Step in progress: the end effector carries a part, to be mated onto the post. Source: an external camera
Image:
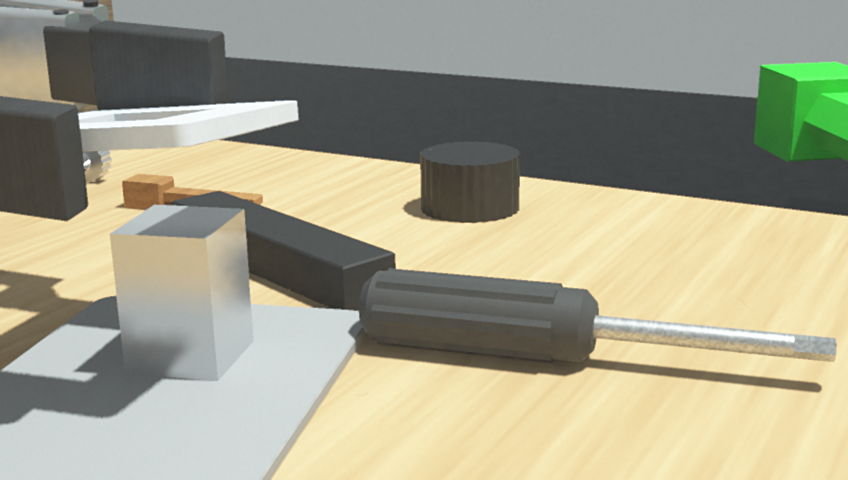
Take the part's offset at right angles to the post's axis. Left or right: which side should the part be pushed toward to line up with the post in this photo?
right

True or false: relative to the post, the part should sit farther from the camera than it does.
False

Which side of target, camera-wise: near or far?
Far.

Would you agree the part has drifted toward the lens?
No

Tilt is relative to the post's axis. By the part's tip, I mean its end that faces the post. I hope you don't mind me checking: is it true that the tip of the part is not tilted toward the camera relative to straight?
No

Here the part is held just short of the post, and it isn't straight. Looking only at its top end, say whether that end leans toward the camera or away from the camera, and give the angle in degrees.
Away from the camera, 8°
